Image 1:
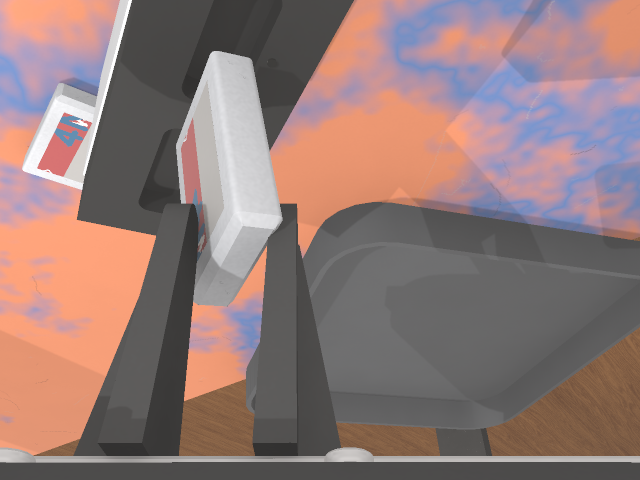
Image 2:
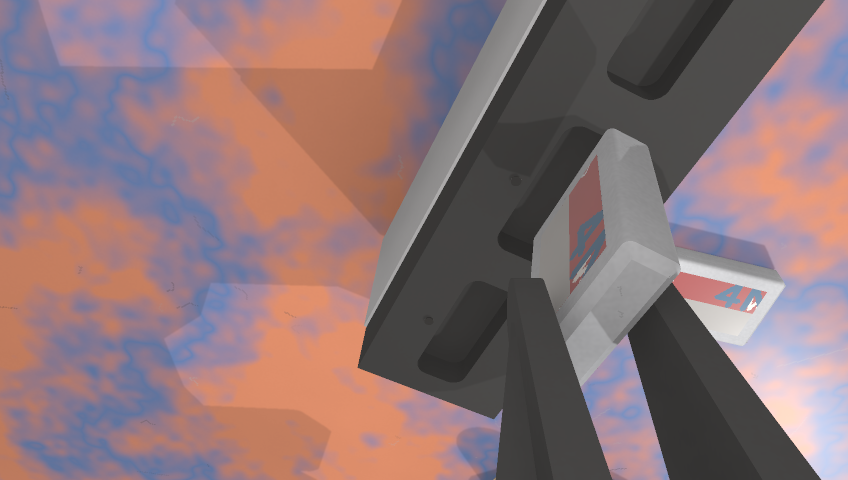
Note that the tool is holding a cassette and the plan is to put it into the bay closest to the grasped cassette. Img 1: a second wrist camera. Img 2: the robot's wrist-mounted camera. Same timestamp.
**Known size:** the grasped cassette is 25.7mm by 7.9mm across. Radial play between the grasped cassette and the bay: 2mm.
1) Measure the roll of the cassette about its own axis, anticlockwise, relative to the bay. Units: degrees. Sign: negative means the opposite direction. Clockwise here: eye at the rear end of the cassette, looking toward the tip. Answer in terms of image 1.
1

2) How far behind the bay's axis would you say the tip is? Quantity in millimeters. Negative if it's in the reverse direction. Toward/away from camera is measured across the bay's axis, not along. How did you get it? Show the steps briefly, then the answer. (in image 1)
Image 1: tip at (211,100), bay at (229,48)
Image 2: tip at (587,193), bay at (556,198)
Let g be the gap along the axis, d the offset away from image 1's camera, and s the offset to the right in image 1
s ≈ -3.1 mm
In image 1 it looks 9.8 mm out along the axis: 0.62 g + 0.79 d + 0.01 s = 9.8
In image 2 it looks 0.2 mm out along the axis: 0.5 g - 0.79 d - 0.36 s = 0.2
Solving: g = 8.0 mm, d = 6.2 mm
Final answer: 6.2

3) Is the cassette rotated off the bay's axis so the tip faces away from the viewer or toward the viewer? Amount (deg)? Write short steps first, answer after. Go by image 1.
If it were straight, the cassette would be seen about 42° from end-on
It's seen about 43° from end-on
Its rear end leans 43 - 42 = 1° away from the viewer, so its tip points toward the viewer
Final answer: Toward, 1 deg

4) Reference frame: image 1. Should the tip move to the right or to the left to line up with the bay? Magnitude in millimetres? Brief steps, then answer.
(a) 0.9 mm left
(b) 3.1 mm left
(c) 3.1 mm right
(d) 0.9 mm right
Tip at (211,100), bay at (229,48)
Gap along the axis ≈ 8.0 mm
Pushed straight in, it lands at (212,73)
Its miss has a component of 16.3 px to the left
Scale that way ≈ 5.18 px/mm
Offset = 16.3 / 5.18 = 3.1 mm
Final answer: c

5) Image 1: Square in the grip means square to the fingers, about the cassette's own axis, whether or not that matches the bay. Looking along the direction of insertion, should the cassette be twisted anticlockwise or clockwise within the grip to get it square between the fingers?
anticlockwise

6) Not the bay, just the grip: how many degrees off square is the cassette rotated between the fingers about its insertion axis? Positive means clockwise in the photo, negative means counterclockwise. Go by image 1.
24°

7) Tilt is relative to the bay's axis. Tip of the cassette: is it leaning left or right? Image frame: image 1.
Left.

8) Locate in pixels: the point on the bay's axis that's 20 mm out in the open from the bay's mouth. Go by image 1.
(228,122)

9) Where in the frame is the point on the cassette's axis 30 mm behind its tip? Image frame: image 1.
(228,226)

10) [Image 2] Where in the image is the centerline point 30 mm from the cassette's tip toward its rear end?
(594,293)

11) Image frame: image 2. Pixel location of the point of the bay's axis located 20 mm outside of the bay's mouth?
(568,258)

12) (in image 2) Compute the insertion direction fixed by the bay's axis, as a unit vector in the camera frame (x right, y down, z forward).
[0.07, -0.55, 0.84]

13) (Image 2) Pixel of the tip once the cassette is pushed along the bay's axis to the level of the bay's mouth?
(581,172)
